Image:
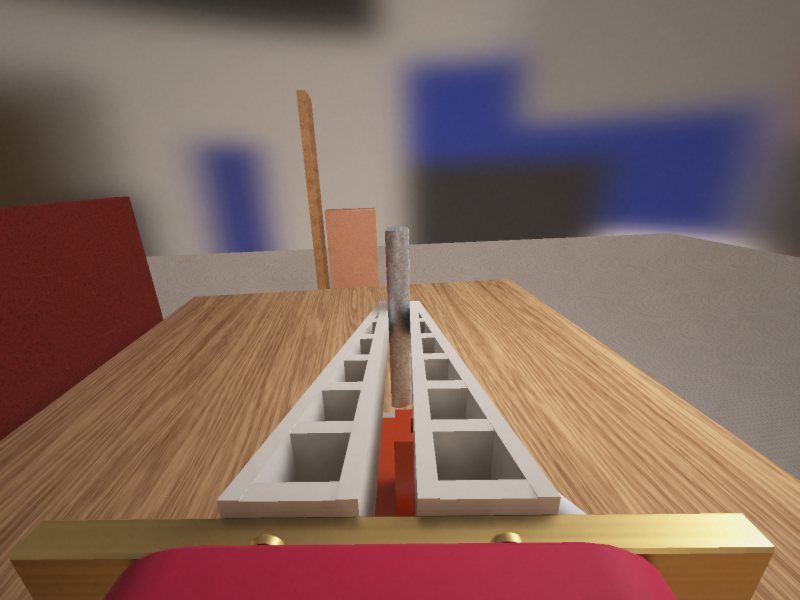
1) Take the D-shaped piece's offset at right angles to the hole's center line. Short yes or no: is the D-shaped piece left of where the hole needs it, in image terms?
Yes
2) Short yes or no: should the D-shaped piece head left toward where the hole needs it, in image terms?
No
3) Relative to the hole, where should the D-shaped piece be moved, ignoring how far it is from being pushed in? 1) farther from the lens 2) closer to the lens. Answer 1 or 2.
2
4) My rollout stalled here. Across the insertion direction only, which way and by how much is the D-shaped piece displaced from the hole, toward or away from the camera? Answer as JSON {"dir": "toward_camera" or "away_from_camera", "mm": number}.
{"dir": "away_from_camera", "mm": 6}
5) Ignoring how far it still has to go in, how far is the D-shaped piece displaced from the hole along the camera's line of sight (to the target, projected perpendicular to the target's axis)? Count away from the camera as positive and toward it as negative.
+6 mm
